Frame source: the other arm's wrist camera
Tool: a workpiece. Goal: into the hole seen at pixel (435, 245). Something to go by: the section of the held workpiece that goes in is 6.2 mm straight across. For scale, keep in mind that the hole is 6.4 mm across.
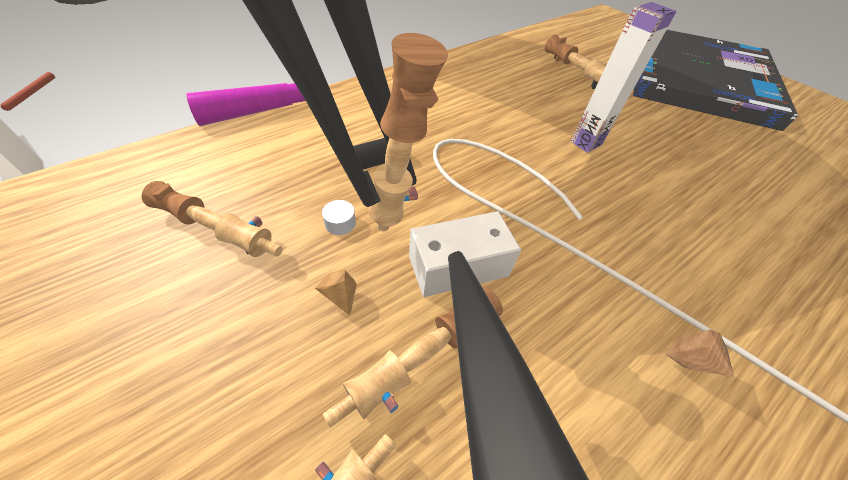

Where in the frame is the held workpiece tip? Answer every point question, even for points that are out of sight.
[383, 226]
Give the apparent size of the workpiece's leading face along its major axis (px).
12 px
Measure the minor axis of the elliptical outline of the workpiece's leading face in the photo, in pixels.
10 px
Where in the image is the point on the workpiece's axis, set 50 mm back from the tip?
[398, 153]
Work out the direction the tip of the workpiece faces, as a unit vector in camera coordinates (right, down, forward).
[-0.19, 0.53, 0.83]
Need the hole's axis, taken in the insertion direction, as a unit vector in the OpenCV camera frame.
[-0.04, 0.61, 0.79]
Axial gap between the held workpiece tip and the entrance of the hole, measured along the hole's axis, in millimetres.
5 mm
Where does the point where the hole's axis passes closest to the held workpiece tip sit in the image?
[435, 239]
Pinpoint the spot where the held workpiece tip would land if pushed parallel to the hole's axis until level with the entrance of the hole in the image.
[383, 232]
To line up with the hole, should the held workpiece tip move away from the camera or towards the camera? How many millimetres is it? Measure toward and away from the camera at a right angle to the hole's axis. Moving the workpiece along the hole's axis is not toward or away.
towards, 7 mm
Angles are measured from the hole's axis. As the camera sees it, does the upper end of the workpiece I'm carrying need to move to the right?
No
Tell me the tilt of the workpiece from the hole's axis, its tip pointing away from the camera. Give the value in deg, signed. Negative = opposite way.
4
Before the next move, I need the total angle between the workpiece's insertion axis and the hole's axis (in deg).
10°
